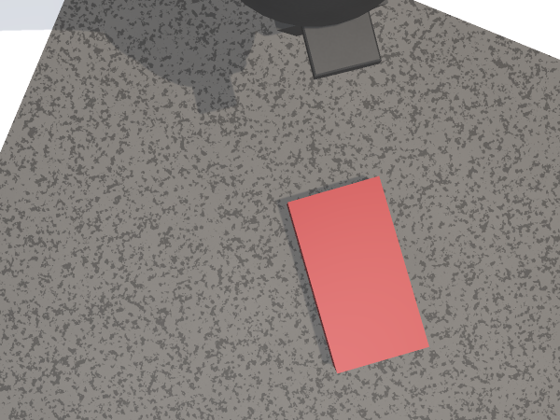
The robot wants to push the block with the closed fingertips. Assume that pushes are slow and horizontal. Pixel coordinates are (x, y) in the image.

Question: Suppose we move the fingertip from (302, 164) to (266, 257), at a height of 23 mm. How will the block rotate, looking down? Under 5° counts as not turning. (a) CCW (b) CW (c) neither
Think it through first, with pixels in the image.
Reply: In the image, it goes mostly down.
The center of mass is at (355, 273).
The push's line passes left of the center of mass.
Pushing down, left of the center of mass, turns it counterclockwise.
Answer: a
